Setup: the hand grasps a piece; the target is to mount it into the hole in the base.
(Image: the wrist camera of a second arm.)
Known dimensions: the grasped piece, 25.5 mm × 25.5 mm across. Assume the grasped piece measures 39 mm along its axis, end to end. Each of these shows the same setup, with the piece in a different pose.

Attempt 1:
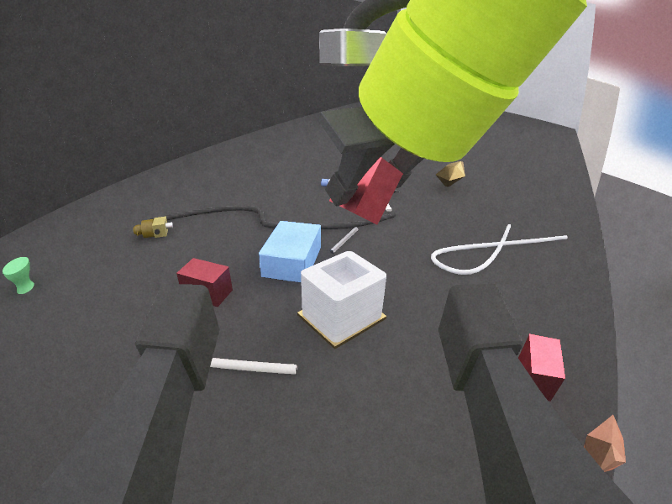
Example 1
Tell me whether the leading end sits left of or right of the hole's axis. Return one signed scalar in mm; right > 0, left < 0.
+3.8
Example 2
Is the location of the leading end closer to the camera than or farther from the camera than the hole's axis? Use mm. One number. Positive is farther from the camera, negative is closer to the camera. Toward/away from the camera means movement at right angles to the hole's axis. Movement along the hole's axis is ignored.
-6.4
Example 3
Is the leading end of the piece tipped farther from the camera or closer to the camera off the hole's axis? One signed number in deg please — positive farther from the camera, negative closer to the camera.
-26
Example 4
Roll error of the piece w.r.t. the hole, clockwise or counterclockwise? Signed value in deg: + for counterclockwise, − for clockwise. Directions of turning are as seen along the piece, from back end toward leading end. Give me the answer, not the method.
-2
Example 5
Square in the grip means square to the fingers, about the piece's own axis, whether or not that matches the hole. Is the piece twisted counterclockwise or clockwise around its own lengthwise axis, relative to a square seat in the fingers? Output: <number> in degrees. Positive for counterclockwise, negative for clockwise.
+1
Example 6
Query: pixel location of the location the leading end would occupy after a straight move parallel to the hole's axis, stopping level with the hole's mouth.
(349, 275)

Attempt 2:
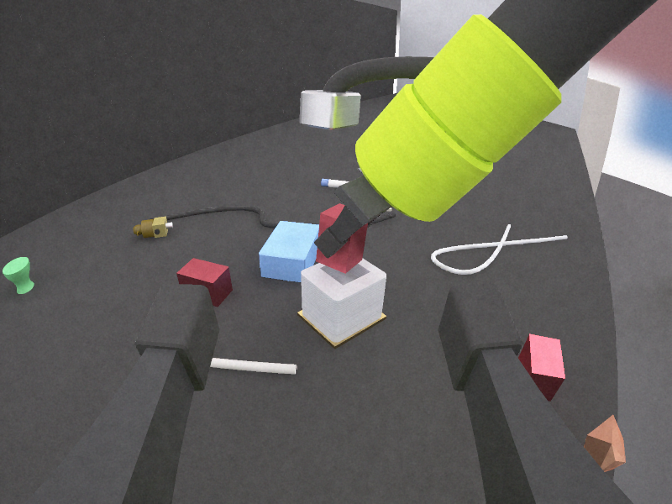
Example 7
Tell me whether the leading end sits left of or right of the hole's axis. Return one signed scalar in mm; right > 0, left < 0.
-4.6
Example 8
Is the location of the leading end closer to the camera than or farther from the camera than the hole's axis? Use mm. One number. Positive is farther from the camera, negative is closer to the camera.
+3.4
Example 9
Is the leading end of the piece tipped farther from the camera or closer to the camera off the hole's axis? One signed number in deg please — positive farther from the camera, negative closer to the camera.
-3
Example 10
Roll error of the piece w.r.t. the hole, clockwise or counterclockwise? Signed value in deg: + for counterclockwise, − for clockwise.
+19
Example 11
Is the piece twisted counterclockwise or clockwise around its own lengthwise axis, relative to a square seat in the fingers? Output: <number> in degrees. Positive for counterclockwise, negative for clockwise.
0
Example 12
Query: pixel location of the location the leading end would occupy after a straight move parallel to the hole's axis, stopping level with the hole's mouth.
(339, 267)

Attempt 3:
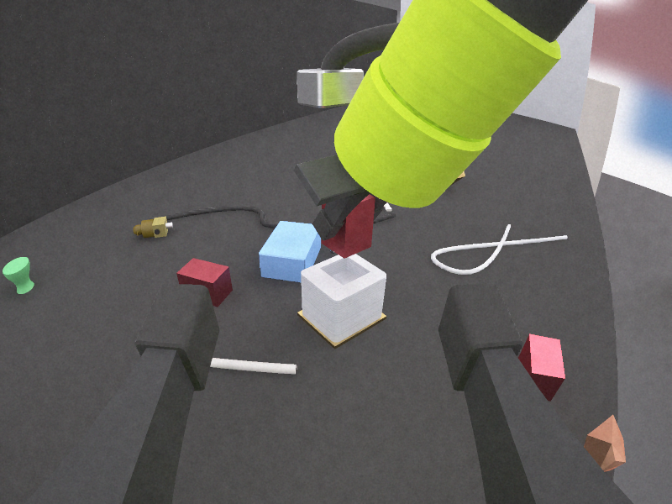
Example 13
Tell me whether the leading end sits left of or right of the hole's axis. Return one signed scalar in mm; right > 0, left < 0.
0.0
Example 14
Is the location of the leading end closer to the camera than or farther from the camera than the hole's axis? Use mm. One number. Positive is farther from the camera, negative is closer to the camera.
0.0
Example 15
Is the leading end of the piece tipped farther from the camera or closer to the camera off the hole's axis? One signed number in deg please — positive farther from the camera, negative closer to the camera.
0
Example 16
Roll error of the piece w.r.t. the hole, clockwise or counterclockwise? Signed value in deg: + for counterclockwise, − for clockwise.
0
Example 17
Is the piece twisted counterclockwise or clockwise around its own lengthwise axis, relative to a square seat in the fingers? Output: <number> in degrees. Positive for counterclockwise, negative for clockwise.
0
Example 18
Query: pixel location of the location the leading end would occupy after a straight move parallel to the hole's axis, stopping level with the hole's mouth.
(345, 270)

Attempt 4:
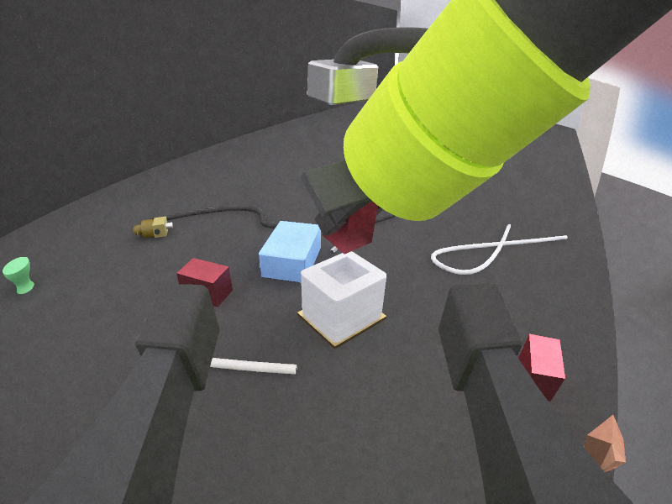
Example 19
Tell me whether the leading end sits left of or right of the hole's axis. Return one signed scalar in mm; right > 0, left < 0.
+0.3
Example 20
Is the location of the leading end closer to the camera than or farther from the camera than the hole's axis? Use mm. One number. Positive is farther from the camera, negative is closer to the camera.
+2.5
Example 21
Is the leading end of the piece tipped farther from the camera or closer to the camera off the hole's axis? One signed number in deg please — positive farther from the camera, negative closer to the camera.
+7
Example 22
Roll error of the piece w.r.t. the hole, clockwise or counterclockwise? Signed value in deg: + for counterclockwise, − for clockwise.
-1
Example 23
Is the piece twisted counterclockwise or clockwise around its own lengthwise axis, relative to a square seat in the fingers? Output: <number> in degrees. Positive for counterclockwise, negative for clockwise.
0
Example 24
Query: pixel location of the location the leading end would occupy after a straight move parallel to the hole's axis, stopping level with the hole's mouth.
(345, 268)

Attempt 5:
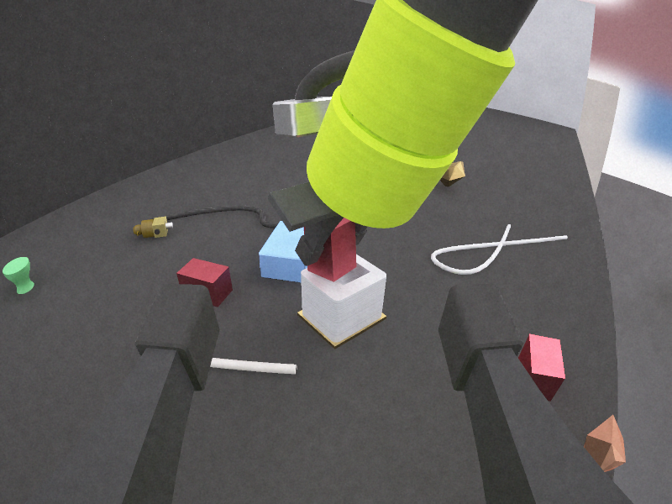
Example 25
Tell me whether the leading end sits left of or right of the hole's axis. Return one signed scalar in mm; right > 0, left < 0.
-9.7
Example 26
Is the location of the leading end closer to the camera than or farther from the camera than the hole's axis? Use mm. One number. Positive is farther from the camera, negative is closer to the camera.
-4.3
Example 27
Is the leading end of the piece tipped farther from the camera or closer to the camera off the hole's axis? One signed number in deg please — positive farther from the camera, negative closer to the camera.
-4
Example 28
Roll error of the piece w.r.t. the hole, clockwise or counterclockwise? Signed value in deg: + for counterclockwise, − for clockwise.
+10
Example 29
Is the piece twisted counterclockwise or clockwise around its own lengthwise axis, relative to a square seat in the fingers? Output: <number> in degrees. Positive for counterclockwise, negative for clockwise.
+10
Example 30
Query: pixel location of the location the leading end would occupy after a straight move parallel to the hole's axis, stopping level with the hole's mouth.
(332, 272)

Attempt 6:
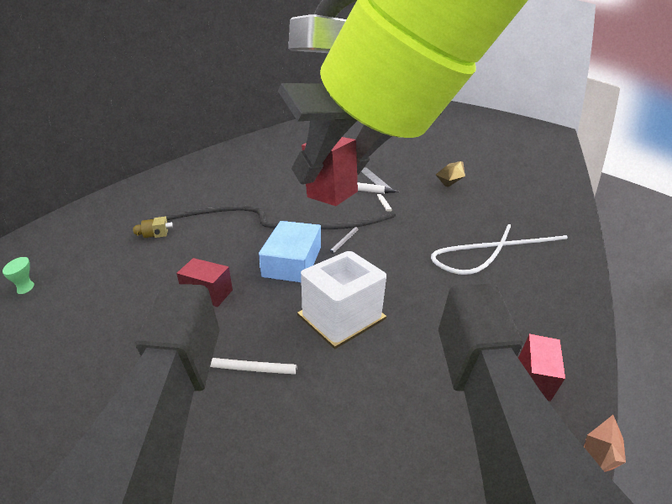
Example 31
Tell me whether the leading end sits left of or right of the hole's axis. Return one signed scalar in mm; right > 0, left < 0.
-10.8
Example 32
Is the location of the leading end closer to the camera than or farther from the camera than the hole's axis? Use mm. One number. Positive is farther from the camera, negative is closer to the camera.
+11.5
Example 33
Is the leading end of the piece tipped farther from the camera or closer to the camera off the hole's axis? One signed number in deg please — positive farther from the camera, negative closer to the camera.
+3
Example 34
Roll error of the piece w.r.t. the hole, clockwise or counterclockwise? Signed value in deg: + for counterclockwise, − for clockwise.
+13
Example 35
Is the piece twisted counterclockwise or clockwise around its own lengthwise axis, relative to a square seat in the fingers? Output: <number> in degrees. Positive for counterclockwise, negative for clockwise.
+13
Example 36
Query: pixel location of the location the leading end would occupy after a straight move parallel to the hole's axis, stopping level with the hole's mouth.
(331, 261)
